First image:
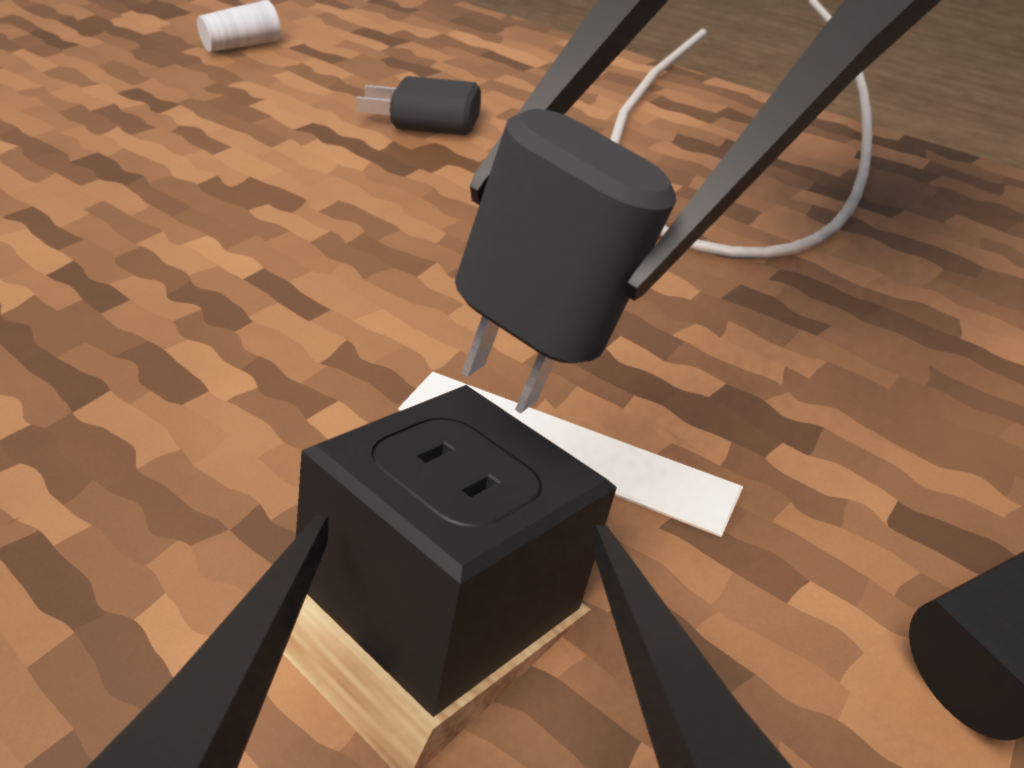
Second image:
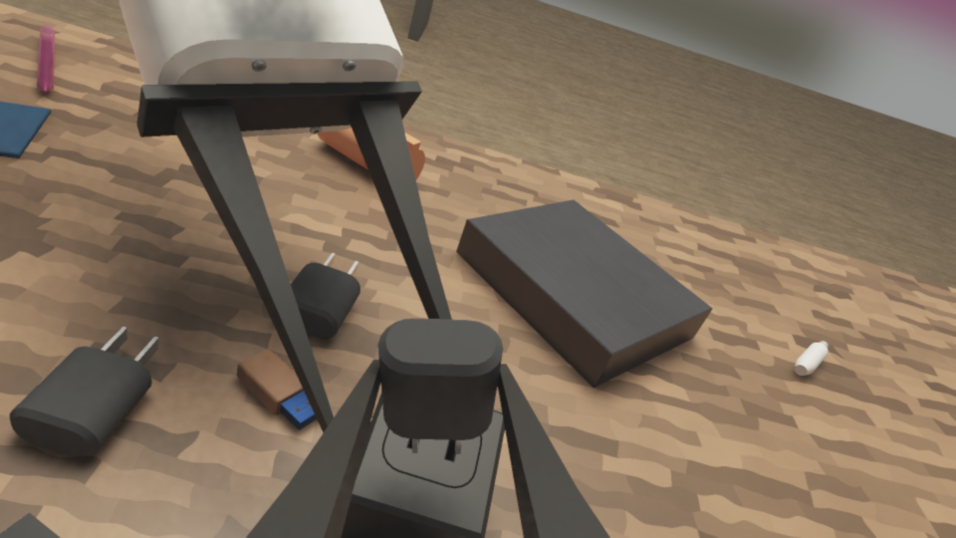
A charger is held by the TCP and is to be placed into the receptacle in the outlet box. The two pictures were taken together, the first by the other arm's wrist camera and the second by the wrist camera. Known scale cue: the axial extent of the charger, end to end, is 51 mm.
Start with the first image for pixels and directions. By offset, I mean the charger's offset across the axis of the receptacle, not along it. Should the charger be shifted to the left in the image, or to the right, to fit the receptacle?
It should be shifted to the left.

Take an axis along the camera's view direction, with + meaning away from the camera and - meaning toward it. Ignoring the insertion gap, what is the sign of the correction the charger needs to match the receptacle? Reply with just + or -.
-

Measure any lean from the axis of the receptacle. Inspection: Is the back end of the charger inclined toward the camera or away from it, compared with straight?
The back end is inclined 7° toward the camera.

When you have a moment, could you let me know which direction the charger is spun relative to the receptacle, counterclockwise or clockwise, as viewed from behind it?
Counterclockwise

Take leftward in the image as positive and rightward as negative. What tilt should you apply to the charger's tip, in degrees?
-8°

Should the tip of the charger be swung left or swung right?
It should be swung right.

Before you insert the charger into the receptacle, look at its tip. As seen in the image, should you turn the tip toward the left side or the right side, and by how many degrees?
The right side, 8 degrees
